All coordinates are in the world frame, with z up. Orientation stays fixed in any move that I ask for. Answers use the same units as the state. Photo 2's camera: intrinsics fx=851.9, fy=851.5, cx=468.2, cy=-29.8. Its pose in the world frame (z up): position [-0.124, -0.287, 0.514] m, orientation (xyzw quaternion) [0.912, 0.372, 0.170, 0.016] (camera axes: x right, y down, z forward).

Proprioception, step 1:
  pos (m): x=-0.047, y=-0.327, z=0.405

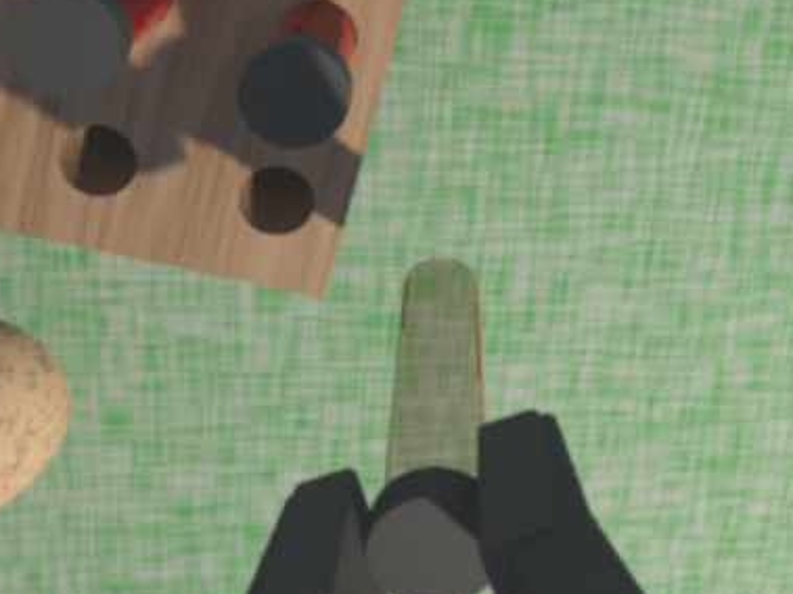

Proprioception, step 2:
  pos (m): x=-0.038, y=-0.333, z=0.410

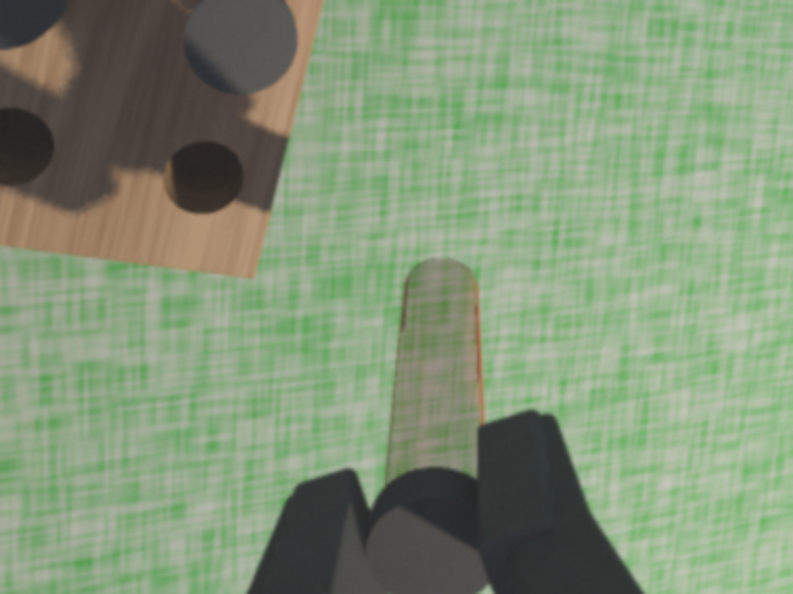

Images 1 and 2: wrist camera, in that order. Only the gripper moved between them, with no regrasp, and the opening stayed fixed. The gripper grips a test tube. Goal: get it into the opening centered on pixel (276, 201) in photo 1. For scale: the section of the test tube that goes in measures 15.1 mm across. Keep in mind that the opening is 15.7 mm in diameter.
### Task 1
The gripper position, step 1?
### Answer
x=-0.047, y=-0.327, z=0.405

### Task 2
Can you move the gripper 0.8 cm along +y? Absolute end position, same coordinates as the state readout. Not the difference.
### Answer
x=-0.038, y=-0.325, z=0.410
